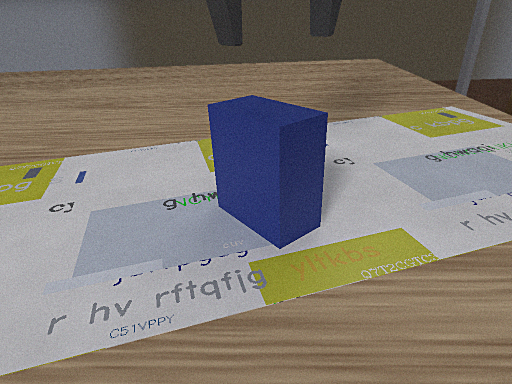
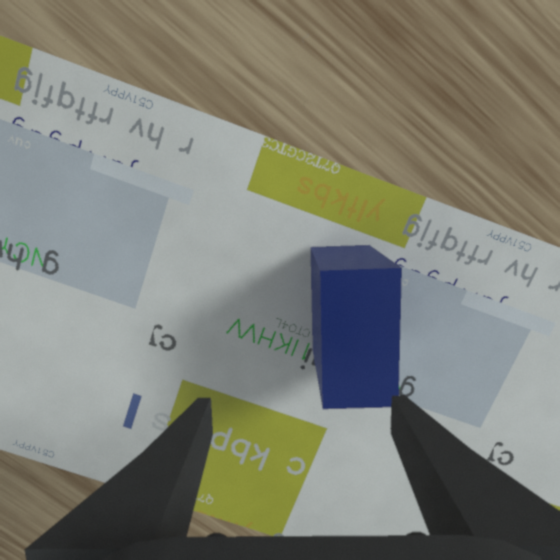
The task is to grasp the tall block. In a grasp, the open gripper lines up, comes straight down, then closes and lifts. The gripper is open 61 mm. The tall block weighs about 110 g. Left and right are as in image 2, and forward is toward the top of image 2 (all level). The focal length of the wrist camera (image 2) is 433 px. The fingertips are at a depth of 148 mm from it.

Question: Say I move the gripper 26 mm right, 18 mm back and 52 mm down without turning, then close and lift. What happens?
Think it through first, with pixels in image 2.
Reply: Open fingertips: (287, 392) and (417, 391)
Their height above the table: 43 mm
Way in: clear.
The fingers overlap it by 23 mm from their tips.
Width at the pads: 31 mm
Once gripped, the pads press on it head-on.
Weight: about 110 g
Center of mass: (348, 316), 29 mm horizontally from the middle of where it's gripped
The pads can hold that.
Answer: It's held firmly, and lifts cleanly.

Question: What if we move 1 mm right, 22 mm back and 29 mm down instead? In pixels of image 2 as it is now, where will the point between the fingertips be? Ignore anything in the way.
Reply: (301, 426)

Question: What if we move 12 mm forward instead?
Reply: (301, 382)

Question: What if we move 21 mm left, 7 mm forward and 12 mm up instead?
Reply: (234, 413)
